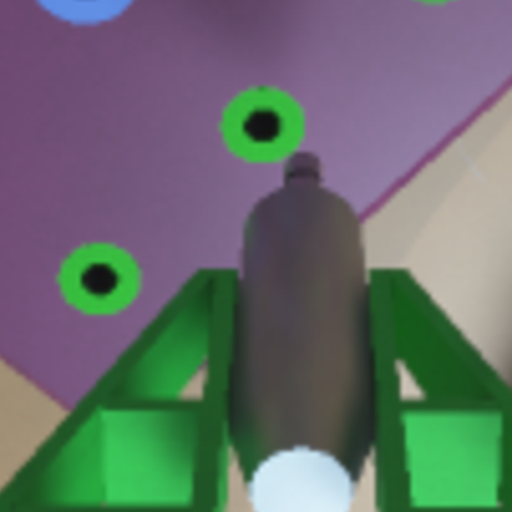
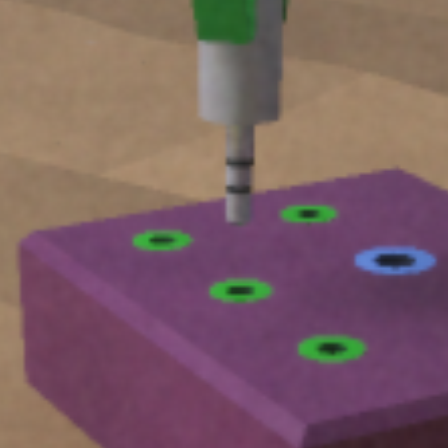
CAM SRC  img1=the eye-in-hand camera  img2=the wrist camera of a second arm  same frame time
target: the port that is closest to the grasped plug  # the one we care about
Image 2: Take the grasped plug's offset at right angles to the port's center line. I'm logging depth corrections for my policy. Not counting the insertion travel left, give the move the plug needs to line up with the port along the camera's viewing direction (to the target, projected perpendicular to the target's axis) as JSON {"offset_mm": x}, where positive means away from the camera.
{"offset_mm": 4}
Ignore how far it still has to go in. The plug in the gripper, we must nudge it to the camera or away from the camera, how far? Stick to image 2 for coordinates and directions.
Away from the camera, 4 mm.
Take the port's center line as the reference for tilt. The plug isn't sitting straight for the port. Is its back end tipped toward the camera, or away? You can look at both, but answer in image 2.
Away
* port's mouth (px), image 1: (263, 125)
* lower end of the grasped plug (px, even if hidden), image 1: (303, 165)
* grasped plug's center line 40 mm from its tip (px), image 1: (301, 420)
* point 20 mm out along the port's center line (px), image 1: (269, 224)
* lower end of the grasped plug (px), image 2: (238, 222)
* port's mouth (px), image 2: (240, 290)
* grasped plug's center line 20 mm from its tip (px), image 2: (241, 69)
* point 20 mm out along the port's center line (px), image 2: (238, 145)
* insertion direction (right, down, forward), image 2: [0.02, 0.92, 0.39]
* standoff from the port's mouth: 11 mm
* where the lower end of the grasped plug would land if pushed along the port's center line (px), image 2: (239, 300)
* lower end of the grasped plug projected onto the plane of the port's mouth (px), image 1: (297, 116)
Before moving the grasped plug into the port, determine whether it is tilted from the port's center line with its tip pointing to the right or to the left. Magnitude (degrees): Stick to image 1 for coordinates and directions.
right, 3 deg
